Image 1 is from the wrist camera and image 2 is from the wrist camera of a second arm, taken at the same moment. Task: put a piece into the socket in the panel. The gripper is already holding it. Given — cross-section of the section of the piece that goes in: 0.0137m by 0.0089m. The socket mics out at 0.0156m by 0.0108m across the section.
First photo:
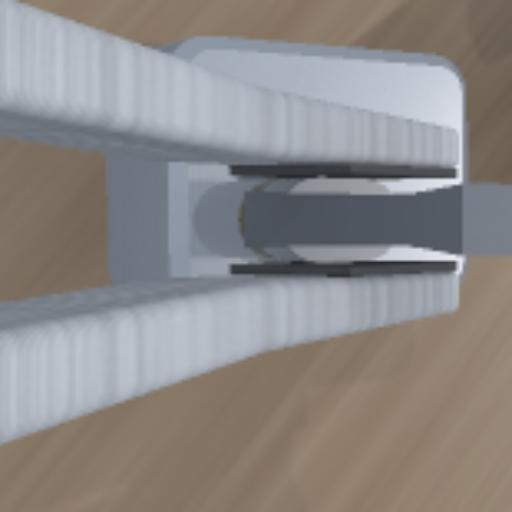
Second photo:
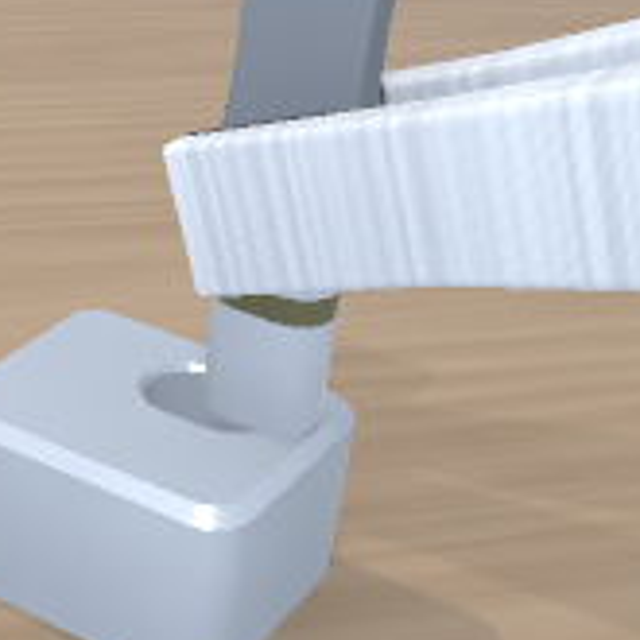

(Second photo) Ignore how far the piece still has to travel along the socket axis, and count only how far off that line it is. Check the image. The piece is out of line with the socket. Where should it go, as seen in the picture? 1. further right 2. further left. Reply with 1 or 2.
2

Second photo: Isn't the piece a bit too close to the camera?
Yes

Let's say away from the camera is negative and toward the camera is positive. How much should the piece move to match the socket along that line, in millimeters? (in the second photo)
-1.8 mm
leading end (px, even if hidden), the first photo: (249, 219)
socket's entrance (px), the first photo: (295, 212)
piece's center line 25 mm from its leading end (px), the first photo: (347, 219)
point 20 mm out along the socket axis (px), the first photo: (374, 211)
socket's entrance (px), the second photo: (210, 396)
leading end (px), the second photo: (259, 409)
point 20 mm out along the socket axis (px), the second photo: (229, 233)
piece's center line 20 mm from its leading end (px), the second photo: (282, 244)
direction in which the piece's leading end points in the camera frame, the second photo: [-0.03, 0.81, 0.58]
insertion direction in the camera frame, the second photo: [-0.03, 0.81, 0.58]
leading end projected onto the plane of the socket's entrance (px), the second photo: (259, 410)
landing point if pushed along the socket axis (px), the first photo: (248, 219)
